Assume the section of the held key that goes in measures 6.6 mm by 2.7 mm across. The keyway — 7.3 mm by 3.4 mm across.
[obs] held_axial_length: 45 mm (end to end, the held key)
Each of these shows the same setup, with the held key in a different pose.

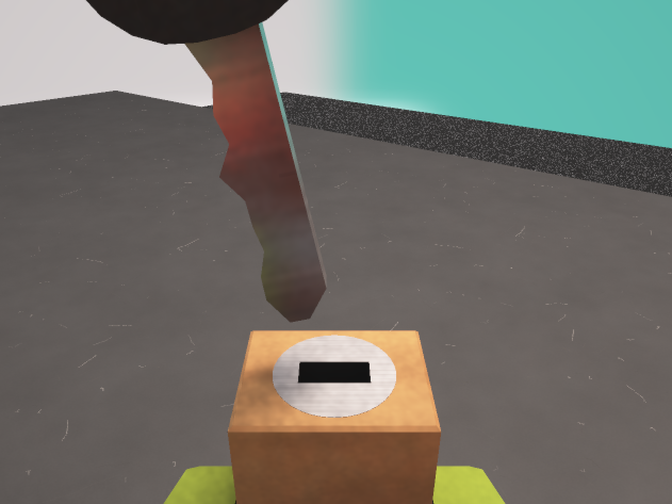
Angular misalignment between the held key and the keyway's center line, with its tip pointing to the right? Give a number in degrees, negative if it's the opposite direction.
12
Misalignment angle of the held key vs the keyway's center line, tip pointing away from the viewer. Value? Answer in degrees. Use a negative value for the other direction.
-1
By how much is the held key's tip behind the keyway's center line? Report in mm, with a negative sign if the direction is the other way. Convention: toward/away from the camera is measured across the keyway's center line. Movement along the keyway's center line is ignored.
2
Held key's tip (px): (300, 313)

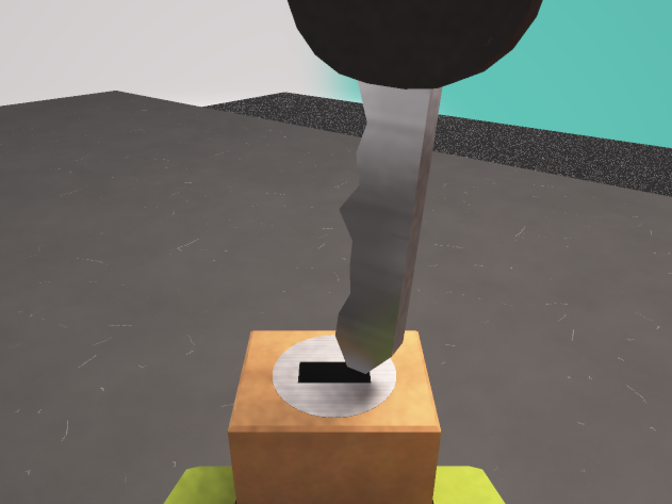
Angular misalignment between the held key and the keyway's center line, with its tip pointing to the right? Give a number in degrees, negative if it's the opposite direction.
-4
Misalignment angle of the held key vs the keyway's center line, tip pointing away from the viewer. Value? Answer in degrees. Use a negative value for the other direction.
-2
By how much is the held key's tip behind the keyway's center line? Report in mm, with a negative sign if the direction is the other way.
-1
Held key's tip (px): (362, 362)

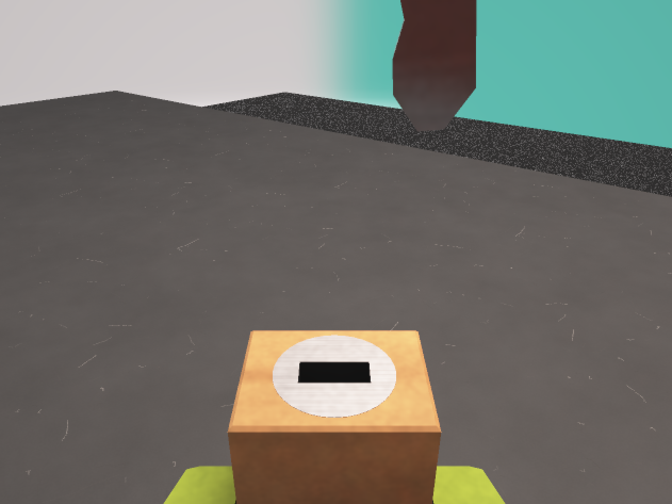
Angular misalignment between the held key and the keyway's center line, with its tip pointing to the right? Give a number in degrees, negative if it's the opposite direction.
8
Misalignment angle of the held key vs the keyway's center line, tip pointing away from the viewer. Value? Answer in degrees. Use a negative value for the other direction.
10
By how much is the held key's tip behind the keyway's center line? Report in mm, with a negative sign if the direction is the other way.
0
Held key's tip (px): (430, 122)

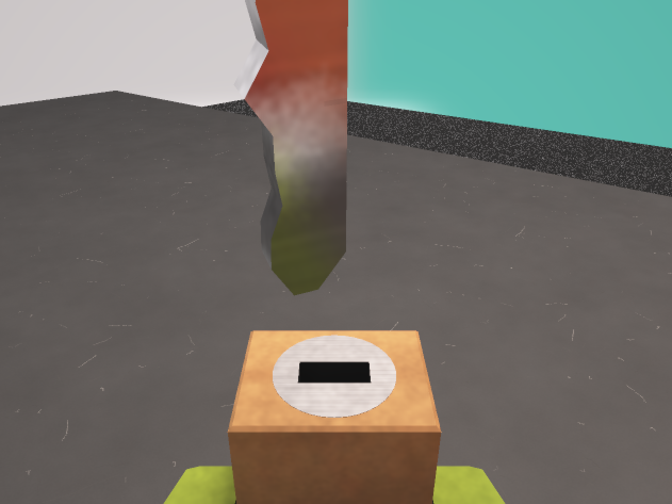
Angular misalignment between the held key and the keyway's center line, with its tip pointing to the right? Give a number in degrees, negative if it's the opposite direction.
1
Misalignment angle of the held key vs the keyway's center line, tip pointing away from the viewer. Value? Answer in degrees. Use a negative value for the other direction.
8
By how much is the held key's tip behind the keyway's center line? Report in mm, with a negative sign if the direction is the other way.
-6
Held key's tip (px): (300, 282)

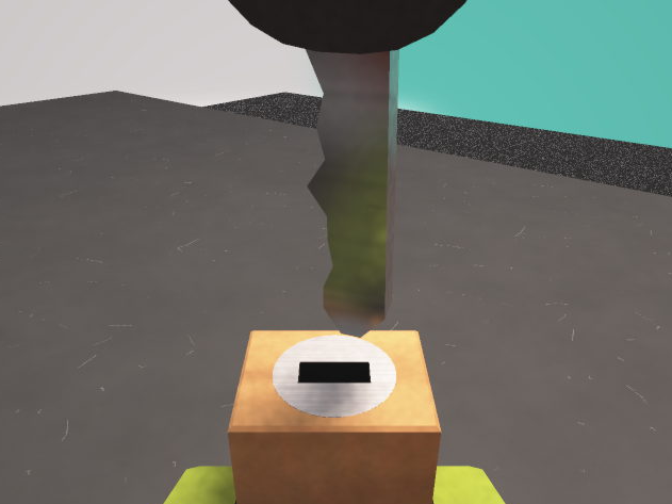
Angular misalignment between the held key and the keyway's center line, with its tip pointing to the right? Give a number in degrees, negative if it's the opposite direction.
2
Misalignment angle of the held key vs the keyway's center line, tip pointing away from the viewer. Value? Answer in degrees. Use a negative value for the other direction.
9
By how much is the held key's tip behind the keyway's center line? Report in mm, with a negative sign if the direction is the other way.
0
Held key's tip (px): (354, 326)

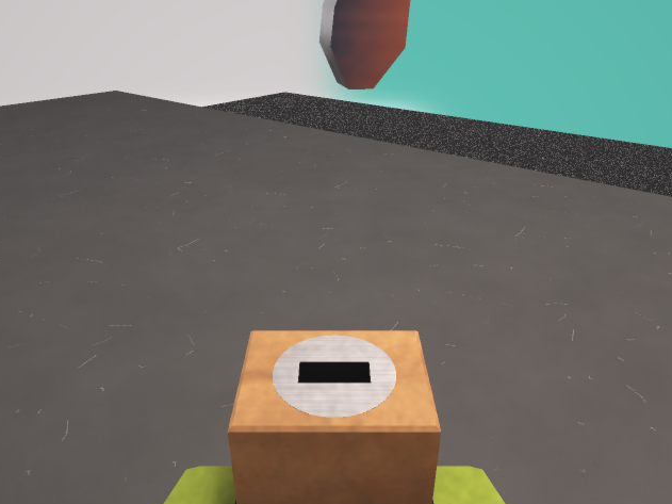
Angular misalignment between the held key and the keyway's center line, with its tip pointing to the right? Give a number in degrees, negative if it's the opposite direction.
-3
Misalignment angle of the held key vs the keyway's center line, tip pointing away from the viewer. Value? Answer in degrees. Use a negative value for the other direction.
0
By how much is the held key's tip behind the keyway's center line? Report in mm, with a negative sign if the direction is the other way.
0
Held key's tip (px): (354, 85)

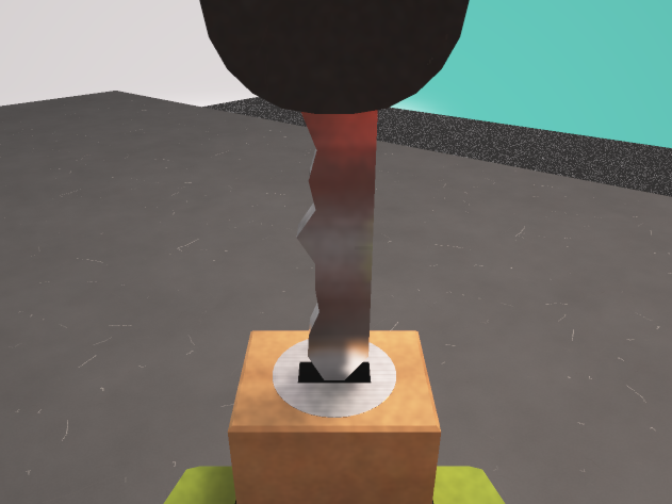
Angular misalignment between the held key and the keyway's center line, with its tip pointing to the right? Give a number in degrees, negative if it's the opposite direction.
0
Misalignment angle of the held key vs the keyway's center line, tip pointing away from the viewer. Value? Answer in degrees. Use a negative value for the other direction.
0
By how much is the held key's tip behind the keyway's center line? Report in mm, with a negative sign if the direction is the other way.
0
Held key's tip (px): (334, 371)

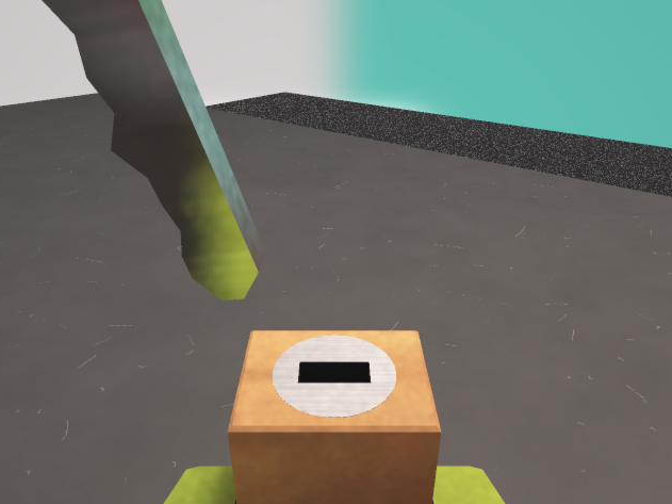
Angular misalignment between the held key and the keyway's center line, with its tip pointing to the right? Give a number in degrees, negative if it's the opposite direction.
14
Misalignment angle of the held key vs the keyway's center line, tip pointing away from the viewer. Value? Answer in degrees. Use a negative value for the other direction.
14
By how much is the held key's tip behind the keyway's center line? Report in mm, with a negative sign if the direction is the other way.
-1
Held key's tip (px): (236, 288)
